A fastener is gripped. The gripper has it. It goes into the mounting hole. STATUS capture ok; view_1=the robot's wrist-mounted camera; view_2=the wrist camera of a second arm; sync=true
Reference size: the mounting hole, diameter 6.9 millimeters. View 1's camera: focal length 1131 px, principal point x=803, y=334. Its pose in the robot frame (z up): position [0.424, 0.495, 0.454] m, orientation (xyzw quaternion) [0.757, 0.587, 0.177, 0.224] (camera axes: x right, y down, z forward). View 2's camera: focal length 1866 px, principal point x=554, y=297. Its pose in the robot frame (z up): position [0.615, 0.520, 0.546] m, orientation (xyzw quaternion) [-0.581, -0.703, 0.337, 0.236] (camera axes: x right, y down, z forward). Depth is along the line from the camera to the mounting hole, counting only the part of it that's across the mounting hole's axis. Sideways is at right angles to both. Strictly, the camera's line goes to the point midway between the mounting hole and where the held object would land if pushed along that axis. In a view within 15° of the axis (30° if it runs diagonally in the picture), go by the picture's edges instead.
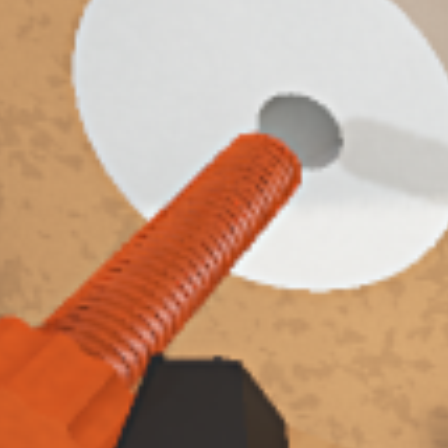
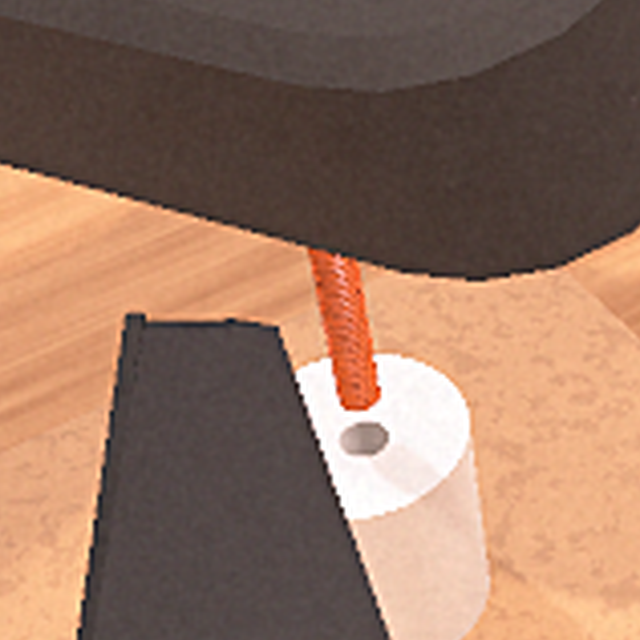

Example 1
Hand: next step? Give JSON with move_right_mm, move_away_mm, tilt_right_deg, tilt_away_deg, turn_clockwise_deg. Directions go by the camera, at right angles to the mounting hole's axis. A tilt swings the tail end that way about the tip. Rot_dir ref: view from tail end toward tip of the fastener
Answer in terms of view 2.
{"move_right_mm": -0.4, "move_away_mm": -0.2, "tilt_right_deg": 0, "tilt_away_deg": 0, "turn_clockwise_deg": 0}
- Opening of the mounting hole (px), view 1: x=300, y=132
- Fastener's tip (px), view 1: x=265, y=166
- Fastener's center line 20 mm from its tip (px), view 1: x=140, y=300
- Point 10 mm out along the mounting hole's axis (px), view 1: x=251, y=184
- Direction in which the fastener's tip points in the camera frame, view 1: [0.00, -0.55, 0.84]
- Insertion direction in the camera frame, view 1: [0.00, -0.55, 0.84]
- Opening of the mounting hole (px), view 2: x=364, y=439
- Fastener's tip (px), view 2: x=359, y=398
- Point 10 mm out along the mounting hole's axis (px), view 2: x=354, y=386
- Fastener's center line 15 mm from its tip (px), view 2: x=344, y=315
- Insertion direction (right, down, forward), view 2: [0.06, 0.75, 0.66]
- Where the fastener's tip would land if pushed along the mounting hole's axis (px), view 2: x=366, y=437
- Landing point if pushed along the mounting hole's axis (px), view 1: x=301, y=127
